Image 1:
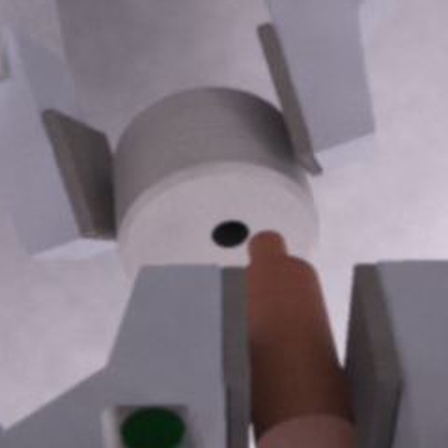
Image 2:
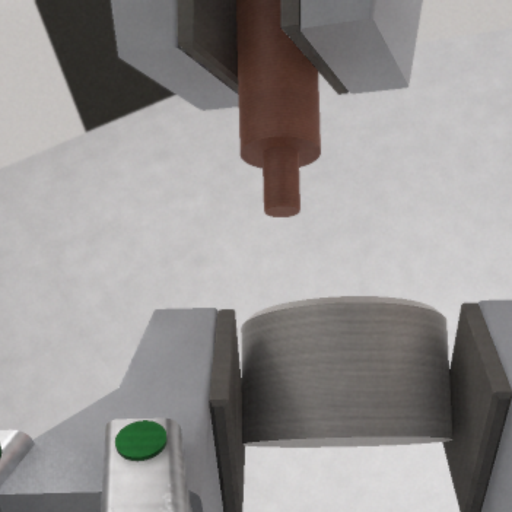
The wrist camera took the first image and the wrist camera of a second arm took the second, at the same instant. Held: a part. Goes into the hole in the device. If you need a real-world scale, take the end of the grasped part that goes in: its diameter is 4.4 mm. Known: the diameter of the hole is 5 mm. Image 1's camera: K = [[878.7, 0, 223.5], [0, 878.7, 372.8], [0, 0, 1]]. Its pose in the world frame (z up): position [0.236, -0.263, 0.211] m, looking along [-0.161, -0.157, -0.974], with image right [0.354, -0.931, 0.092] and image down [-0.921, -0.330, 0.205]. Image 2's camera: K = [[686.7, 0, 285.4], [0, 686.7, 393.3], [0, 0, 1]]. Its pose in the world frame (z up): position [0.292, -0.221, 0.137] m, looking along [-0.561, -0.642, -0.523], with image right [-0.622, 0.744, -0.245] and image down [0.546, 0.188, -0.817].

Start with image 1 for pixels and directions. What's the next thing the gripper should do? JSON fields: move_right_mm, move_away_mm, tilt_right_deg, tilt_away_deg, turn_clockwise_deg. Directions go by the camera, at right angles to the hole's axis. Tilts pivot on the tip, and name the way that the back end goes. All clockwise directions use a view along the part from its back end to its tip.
{"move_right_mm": -4.0, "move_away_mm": 8.5, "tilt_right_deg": 0, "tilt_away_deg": 3, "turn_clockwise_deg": 0}
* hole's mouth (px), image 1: (230, 234)
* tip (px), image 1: (265, 244)
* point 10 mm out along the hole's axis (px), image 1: (240, 292)
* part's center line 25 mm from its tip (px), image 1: (302, 421)
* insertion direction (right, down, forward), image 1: [-0.12, -0.80, 0.59]
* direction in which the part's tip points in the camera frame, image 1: [-0.11, -0.76, 0.64]
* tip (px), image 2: (282, 212)
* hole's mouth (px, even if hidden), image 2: (327, 317)
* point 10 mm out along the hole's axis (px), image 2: (325, 242)
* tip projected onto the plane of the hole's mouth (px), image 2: (284, 303)
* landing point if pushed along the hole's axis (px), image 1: (252, 178)
